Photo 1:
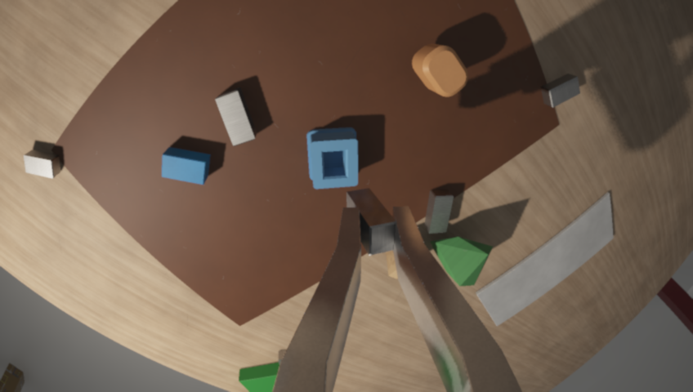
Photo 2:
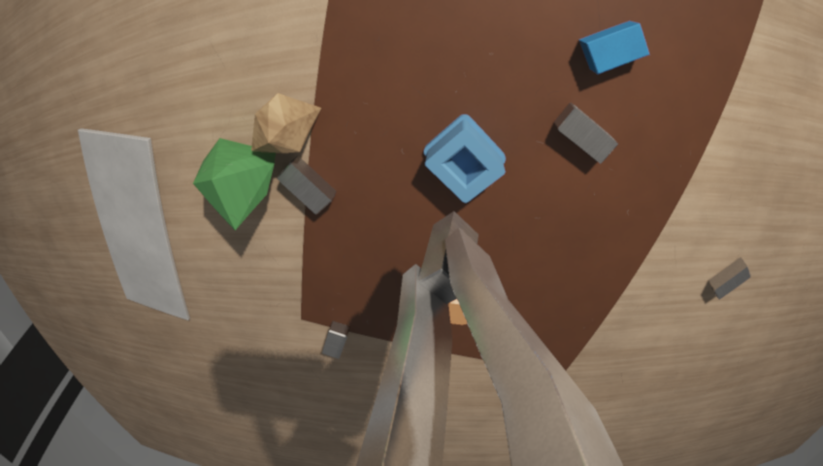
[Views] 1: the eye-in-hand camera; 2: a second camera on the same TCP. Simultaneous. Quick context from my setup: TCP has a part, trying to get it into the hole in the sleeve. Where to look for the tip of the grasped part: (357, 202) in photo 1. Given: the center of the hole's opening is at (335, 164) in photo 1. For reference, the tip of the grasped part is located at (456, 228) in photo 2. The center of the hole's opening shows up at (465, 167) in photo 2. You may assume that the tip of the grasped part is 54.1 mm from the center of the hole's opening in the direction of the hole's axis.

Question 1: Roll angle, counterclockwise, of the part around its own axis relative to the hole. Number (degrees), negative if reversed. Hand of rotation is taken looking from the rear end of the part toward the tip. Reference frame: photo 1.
0
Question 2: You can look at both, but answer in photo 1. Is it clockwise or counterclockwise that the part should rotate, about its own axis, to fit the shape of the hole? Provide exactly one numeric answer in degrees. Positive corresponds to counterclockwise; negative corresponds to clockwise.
0
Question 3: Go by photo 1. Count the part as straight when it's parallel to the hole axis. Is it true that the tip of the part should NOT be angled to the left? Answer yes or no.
yes
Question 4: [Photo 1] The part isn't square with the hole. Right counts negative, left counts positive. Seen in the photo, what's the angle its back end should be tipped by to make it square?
9°
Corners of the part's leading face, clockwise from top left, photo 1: (347, 192), (367, 188), (367, 212), (348, 215)
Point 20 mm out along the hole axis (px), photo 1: (338, 177)
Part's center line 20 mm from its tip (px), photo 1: (370, 221)
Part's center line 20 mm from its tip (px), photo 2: (449, 259)
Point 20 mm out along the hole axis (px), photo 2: (465, 184)
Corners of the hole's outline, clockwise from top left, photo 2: (444, 164), (464, 147), (486, 170), (466, 186)
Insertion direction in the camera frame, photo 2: [0.10, -0.56, 0.82]
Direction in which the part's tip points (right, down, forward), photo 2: [0.21, -0.65, 0.73]
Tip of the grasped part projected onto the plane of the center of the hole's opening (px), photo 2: (457, 174)
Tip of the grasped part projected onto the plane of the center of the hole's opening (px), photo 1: (344, 163)
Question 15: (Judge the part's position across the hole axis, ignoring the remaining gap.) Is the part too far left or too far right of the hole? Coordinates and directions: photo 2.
left
